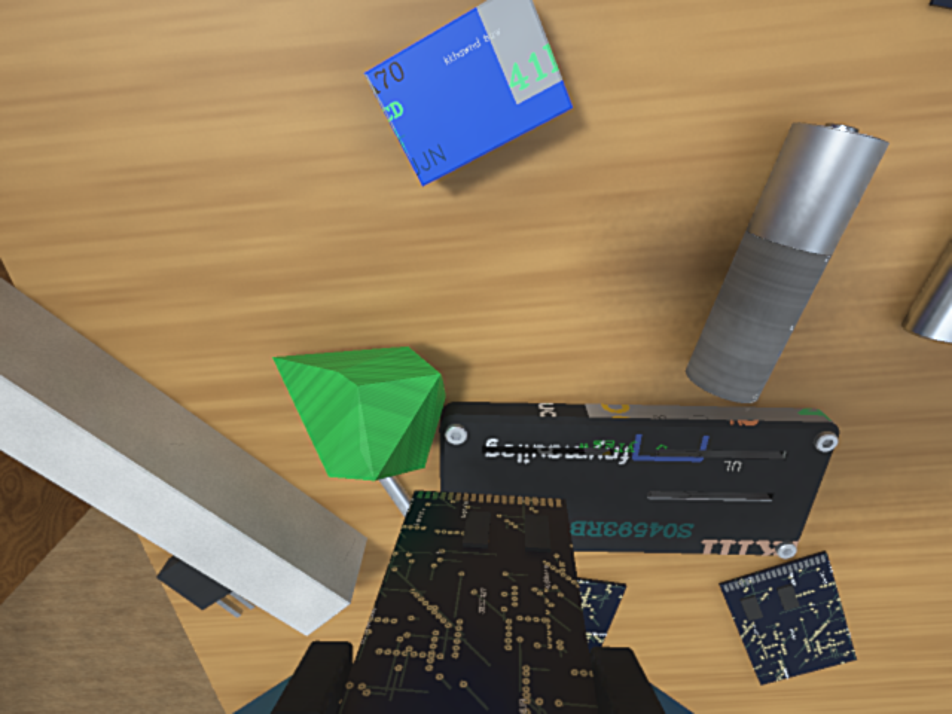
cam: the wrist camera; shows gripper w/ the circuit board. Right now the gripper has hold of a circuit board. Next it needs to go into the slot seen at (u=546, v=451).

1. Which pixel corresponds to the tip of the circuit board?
(489, 496)

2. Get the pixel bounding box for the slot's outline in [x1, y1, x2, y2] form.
[481, 446, 612, 455]

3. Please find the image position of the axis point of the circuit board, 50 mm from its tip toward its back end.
(474, 647)

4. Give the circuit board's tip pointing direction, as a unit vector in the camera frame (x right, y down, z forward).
[0.08, -0.29, 0.96]

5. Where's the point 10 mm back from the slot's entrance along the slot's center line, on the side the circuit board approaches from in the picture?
(550, 471)

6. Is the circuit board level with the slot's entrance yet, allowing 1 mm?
No

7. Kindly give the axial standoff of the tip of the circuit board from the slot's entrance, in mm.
28 mm

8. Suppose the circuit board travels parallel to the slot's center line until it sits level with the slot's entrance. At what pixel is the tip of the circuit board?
(488, 435)

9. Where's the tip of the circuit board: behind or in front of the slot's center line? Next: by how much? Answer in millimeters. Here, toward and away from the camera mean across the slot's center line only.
In front, 8 mm

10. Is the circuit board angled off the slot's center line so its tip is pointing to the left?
No

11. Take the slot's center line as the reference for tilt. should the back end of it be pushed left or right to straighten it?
right

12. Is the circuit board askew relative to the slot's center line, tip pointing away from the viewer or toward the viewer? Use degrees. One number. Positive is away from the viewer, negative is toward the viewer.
10

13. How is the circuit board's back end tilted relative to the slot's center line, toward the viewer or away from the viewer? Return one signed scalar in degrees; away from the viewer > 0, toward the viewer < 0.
-10

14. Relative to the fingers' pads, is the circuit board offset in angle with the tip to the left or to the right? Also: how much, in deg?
Right, 4°

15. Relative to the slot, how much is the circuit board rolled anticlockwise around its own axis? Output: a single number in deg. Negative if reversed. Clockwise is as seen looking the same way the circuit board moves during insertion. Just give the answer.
0
